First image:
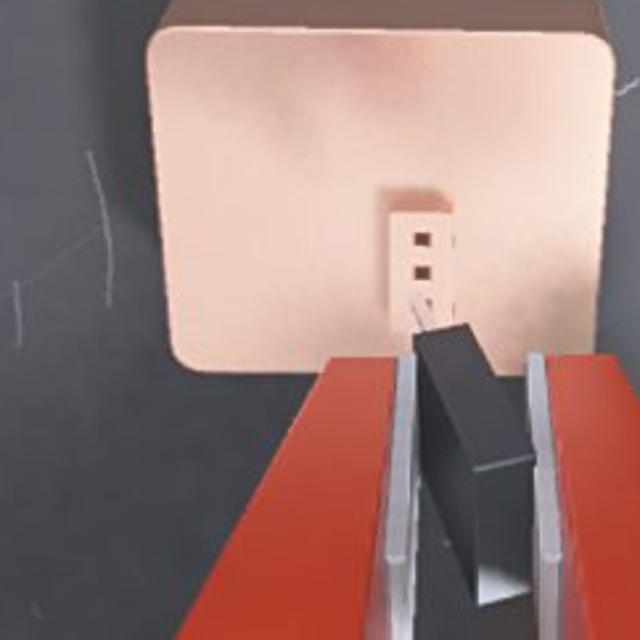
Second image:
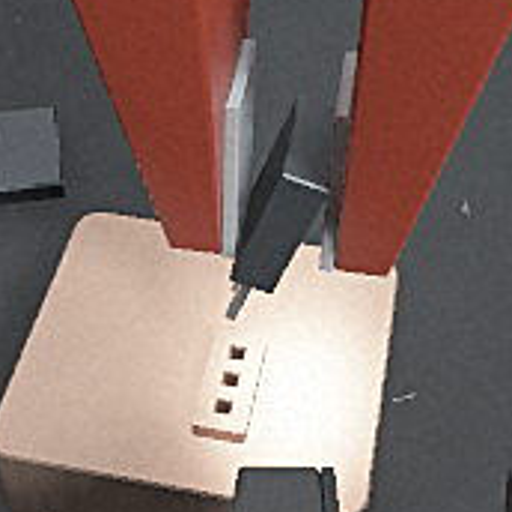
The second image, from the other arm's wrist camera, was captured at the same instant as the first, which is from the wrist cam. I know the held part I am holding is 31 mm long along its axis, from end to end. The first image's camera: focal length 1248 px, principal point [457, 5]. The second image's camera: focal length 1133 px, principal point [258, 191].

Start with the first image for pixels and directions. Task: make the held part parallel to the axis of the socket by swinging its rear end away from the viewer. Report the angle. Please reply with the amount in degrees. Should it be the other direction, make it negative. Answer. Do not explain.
2
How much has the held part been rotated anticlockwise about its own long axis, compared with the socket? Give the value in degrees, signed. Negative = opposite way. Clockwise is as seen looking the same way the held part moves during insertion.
2
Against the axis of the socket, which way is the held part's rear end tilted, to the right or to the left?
Right
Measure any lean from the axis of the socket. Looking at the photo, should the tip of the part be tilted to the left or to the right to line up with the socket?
To the right.
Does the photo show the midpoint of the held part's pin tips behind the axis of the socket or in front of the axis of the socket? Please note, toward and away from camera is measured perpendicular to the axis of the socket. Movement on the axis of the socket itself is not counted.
In front
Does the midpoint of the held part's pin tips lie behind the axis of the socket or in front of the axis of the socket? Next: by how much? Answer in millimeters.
3.5 mm in front
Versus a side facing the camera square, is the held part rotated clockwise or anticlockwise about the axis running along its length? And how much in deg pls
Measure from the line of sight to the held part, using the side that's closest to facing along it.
18° clockwise
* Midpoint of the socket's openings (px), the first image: [421, 274]
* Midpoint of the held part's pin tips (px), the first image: [416, 335]
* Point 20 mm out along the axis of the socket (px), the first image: [416, 379]
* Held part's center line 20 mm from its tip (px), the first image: [470, 453]
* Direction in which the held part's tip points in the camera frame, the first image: [-0.30, -0.35, 0.89]
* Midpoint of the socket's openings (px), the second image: [230, 378]
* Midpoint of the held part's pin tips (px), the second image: [236, 288]
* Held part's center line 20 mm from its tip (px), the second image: [284, 197]
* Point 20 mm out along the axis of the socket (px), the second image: [232, 292]
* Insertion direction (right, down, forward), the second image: [-0.03, 0.71, 0.70]
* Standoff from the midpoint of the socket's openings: 16.8 mm
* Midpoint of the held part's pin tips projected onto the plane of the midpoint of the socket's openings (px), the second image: [234, 360]
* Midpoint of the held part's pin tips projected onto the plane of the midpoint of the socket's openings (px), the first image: [421, 251]
